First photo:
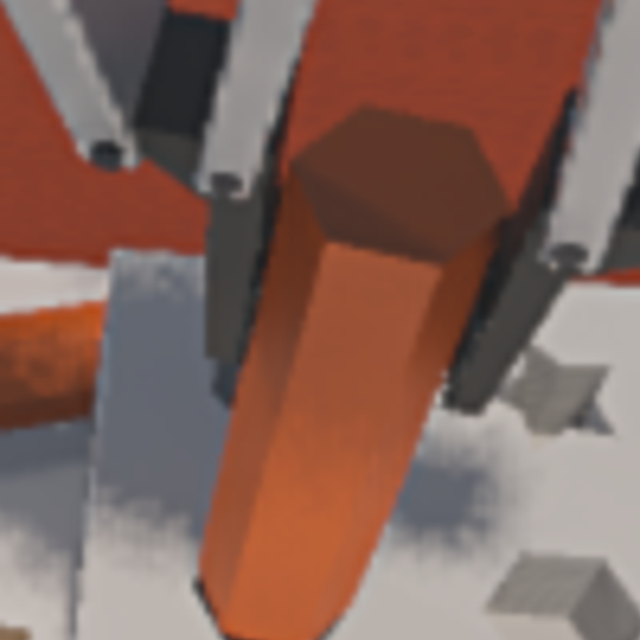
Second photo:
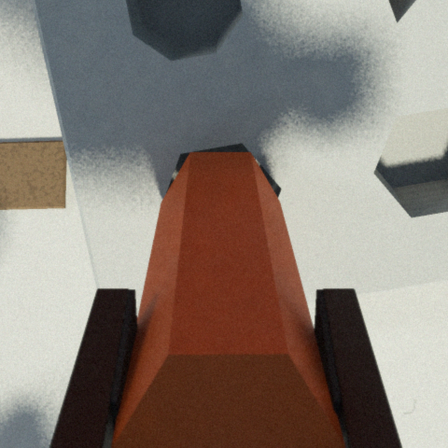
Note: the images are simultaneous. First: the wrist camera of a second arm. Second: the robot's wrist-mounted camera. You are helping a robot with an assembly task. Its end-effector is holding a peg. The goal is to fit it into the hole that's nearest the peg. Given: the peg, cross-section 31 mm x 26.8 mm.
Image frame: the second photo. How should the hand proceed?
Turn the peg 10.2° counterclockwise, as seen from its tail end. Then guide it straight in.
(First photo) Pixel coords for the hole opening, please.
(273, 591)
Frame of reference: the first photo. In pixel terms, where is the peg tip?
(275, 584)
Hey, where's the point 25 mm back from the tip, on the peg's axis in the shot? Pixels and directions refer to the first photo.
(297, 512)
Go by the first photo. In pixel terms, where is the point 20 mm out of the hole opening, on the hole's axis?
(288, 537)
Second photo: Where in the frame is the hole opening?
(220, 199)
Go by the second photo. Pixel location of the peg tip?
(220, 202)
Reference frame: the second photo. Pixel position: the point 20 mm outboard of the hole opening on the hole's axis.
(220, 227)
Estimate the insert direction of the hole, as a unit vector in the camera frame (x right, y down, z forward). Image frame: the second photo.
[0.00, -0.20, 0.98]
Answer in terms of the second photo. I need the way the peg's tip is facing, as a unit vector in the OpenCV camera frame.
[-0.02, -0.17, 0.99]
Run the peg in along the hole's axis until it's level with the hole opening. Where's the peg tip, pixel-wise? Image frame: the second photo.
(220, 199)
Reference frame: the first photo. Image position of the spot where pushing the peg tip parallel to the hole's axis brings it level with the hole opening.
(273, 591)
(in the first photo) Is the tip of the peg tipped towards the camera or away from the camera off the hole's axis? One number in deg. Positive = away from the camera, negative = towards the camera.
-1.6
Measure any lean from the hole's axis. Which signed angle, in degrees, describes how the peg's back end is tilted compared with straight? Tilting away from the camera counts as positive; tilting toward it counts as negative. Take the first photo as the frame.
+1.6°
